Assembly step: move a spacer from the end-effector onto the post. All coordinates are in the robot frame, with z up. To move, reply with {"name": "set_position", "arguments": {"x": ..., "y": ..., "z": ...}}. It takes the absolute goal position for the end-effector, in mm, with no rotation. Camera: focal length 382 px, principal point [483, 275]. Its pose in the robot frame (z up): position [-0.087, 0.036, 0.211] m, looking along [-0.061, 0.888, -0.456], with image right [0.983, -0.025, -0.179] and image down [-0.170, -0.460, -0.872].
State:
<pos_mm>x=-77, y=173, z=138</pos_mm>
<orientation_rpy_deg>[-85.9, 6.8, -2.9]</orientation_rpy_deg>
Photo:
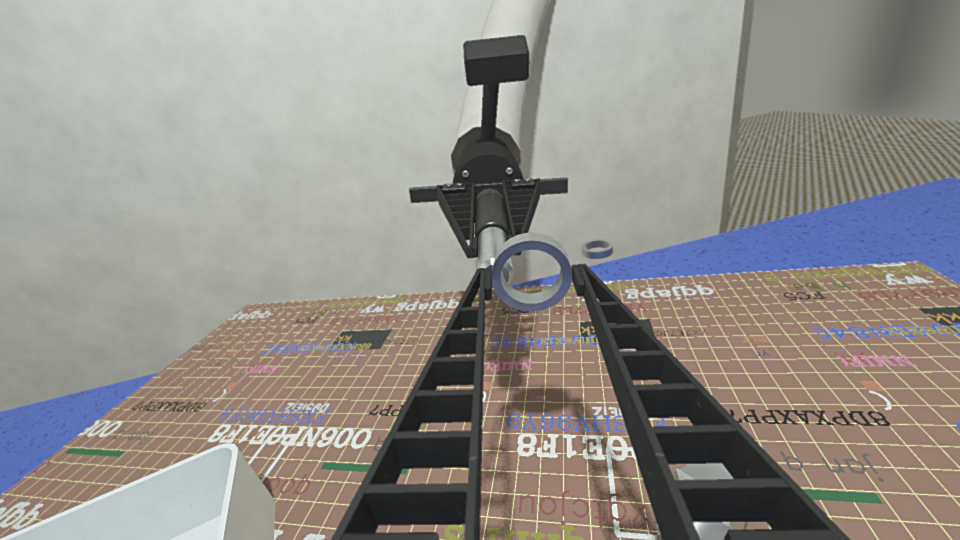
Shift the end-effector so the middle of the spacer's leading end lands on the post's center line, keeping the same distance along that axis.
{"name": "set_position", "arguments": {"x": -93, "y": 173, "z": 131}}
